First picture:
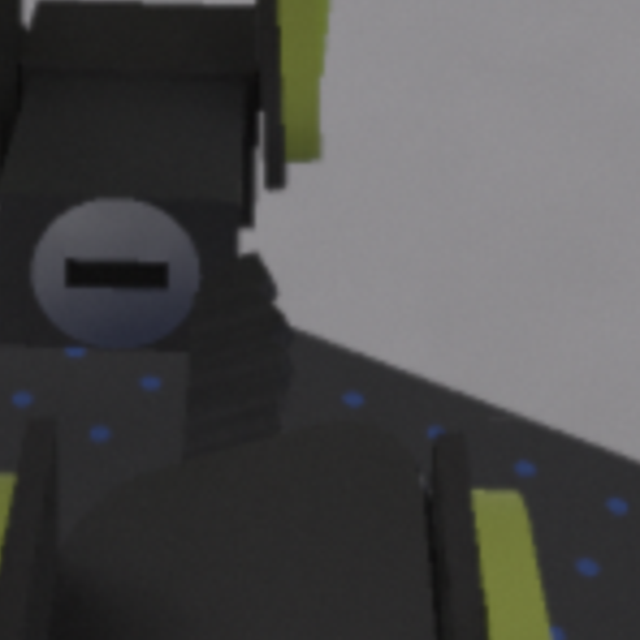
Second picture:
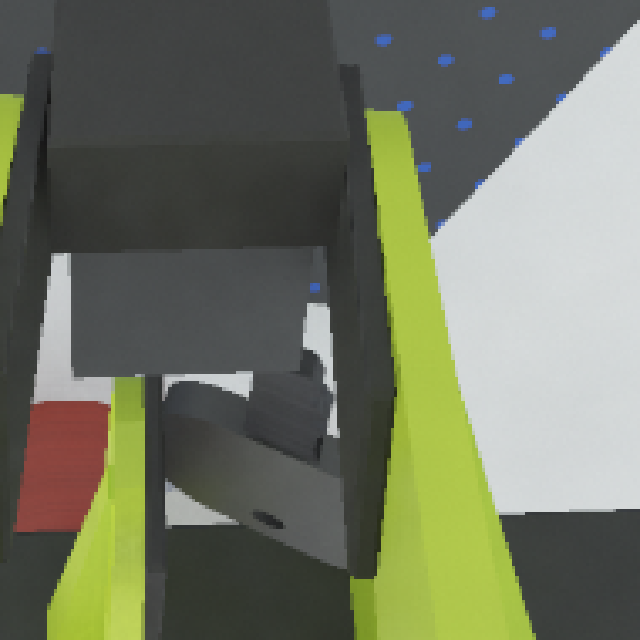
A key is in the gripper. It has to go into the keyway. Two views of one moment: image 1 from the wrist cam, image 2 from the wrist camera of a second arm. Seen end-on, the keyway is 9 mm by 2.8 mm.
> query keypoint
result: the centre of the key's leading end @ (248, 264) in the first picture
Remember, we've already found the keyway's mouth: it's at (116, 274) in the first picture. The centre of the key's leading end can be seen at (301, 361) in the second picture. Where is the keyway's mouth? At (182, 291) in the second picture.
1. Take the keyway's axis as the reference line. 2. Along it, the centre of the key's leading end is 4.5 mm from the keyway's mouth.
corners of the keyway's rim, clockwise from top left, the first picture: (64, 258), (168, 261), (167, 290), (64, 286)
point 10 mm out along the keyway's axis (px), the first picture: (104, 346)
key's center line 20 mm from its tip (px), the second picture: (286, 434)
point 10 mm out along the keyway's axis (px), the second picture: (180, 349)
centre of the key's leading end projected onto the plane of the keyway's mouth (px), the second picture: (304, 334)
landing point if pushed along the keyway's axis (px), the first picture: (249, 234)
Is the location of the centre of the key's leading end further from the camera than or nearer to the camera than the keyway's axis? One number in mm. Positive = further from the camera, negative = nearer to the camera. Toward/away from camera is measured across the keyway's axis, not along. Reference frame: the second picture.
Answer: -2.3
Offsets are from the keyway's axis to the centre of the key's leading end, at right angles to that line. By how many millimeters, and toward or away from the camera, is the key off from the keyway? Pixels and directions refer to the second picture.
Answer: 2.3 mm toward the camera.
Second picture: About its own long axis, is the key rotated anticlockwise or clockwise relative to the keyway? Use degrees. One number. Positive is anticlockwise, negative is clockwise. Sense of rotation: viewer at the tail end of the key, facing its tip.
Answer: 22
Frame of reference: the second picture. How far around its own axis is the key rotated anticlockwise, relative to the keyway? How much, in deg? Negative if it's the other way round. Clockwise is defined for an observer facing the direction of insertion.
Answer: 22
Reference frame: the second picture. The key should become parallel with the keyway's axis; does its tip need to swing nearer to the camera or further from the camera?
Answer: further
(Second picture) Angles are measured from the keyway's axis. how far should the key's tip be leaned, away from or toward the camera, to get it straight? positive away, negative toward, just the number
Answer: +9°
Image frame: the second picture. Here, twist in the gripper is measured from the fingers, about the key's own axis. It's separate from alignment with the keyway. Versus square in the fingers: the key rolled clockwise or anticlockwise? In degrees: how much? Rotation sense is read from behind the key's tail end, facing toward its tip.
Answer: anticlockwise, 22°
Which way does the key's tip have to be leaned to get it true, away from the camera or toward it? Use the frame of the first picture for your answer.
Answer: Away
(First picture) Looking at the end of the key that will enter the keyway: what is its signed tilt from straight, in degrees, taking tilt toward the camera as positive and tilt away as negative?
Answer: 9°
